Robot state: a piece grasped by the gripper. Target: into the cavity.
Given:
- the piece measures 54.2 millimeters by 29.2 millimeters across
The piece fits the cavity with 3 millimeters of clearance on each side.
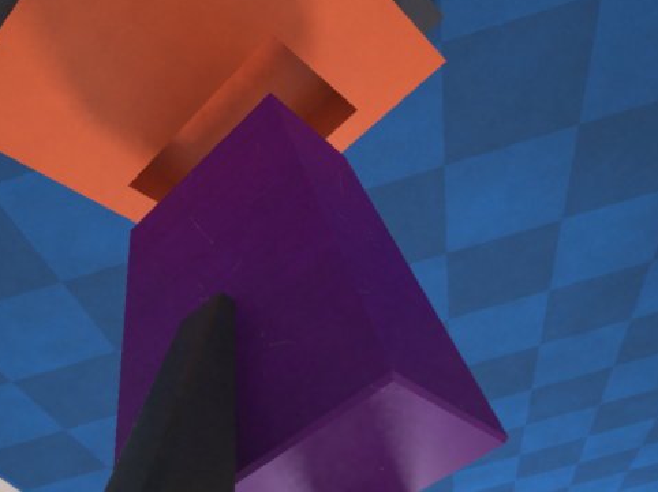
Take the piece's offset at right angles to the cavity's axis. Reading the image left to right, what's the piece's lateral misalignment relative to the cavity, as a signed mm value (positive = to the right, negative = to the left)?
-4.1 mm

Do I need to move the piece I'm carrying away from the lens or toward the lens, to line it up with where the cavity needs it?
I need to move it toward the lens.

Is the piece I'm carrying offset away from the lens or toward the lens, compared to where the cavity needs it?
It's offset away from the lens.

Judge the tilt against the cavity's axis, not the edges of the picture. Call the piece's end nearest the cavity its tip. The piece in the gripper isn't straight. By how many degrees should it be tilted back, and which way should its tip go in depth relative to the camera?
3°, tip toward the camera

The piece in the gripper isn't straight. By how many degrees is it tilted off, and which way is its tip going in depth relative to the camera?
3°, tip away from the camera
